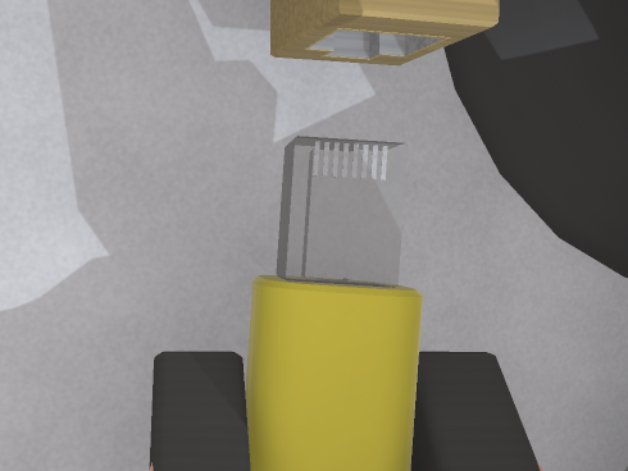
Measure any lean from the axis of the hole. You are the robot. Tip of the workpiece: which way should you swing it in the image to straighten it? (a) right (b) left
b
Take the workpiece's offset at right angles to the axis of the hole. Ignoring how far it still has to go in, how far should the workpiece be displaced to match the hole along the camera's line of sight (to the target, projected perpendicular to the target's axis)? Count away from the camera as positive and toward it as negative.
+1 mm
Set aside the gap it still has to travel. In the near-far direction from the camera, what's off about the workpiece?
It's too near the camera.
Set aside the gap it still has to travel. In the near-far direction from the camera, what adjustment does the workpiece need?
Move it farther from the camera.
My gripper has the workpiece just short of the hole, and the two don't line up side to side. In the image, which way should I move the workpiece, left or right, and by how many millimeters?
Right, 3 mm
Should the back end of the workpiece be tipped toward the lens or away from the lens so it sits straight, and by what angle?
Away from the lens, 3°
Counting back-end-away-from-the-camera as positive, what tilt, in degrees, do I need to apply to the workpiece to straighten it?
3 degrees
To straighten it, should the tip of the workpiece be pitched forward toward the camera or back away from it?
The tip should be pitched forward toward the camera.
